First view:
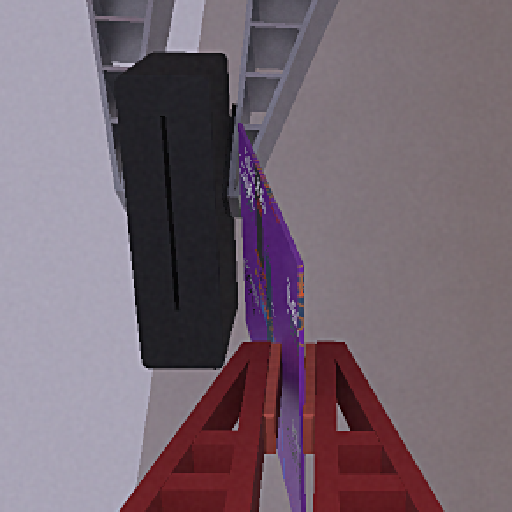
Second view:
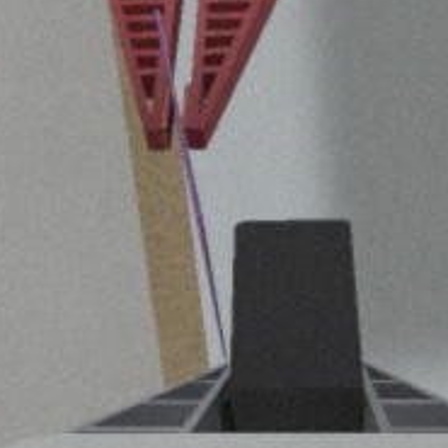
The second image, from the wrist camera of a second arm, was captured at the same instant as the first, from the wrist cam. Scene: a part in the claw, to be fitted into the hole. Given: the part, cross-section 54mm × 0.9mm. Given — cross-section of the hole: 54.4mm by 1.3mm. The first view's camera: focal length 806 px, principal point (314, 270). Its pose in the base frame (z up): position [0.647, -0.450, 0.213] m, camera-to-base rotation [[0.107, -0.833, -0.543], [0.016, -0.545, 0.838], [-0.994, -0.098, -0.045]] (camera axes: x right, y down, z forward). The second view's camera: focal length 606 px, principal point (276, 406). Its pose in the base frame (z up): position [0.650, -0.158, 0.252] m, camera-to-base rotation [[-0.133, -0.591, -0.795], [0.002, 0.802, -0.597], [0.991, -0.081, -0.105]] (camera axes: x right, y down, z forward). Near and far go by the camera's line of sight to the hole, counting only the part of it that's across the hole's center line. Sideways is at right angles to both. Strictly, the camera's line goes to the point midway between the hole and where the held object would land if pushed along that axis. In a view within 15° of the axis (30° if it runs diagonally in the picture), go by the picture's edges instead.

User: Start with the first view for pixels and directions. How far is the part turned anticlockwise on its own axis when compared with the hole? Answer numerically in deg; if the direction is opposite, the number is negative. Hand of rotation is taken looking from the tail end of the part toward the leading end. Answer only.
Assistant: 0
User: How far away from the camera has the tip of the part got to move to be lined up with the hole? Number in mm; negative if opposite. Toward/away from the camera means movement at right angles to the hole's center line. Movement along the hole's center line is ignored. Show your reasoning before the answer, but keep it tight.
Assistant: The first view: leading end at (243, 226), hole at (170, 218)
The second view: leading end at (216, 304), hole at (293, 325)
Let g be the gap along the axis, d the offset away from the first view's camera, and s the offset to the right in the first view
s ≈ 18.0 mm
In the first view it looks -6.7 mm out along the axis: 0.38 g + 0.92 d - 0.1 s = -6.7
In the second view it looks 6.2 mm out along the axis: 0.82 g - 0.53 d - 0.22 s = 6.2
Solving: g = 7.1 mm, d = -8.2 mm
Final answer: 8.2
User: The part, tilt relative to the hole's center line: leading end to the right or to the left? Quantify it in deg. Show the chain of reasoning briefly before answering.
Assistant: Leading end at (243, 226)
50 mm back along its center line: (271, 316)
If it were straight, that would be at (219, 314)
The difference has a component of 48.6 px to the right
At about 5.05 px/mm, that's 48.6 / 5.05 = 9.6 mm
Its tail end leans asin(9.6 / 50) = 11° that way, so its leading end points to the left
Final answer: Left, 11°
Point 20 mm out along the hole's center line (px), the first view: (155, 246)
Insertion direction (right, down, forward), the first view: [0.02, -0.40, 0.92]
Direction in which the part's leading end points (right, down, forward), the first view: [-0.19, -0.41, 0.89]
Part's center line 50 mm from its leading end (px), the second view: (188, 172)
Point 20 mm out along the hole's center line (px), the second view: (291, 264)
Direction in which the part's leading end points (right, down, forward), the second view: [0.21, 0.86, -0.47]
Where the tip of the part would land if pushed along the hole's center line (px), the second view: (215, 326)
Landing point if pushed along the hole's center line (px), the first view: (246, 217)
